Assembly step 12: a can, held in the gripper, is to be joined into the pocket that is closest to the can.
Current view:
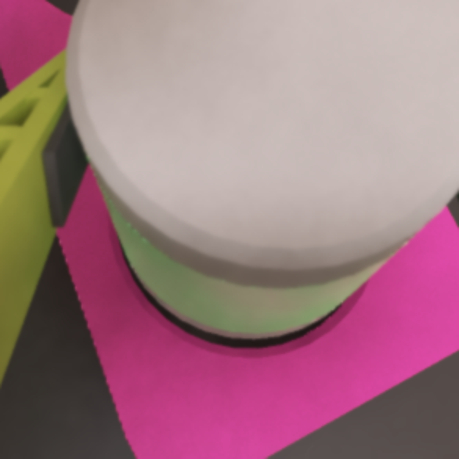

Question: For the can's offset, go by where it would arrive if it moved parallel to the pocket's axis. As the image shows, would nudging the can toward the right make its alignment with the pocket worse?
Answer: No
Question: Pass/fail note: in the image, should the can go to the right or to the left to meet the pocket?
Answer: To the right
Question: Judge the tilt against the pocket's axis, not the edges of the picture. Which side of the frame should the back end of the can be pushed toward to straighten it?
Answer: Right
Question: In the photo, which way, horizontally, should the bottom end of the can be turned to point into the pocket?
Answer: Left
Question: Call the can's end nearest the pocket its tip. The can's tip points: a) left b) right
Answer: b
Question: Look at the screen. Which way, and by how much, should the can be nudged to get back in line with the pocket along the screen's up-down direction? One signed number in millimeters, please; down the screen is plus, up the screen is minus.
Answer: -2.5 mm
